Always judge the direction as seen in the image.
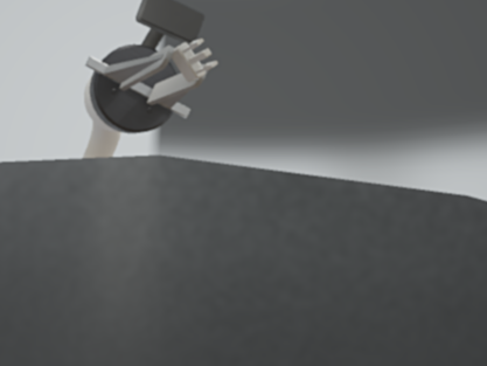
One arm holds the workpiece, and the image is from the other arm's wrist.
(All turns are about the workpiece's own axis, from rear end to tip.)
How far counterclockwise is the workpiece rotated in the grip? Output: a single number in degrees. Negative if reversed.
-28.9

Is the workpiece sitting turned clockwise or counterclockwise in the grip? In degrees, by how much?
clockwise, 28.9°
